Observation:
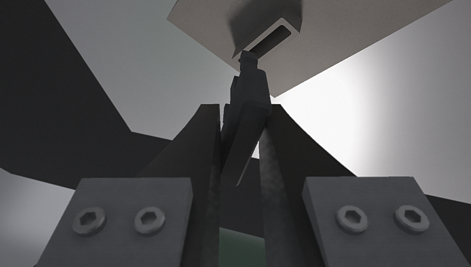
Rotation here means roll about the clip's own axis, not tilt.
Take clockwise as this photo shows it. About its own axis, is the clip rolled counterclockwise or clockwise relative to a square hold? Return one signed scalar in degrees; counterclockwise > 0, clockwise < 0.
-15.9

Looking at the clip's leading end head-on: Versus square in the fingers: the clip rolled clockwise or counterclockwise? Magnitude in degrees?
counterclockwise, 15.9°

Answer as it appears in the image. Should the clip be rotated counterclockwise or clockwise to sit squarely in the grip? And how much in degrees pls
counterclockwise, 15.9°

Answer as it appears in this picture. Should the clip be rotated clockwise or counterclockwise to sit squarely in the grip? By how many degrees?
counterclockwise, 15.9°
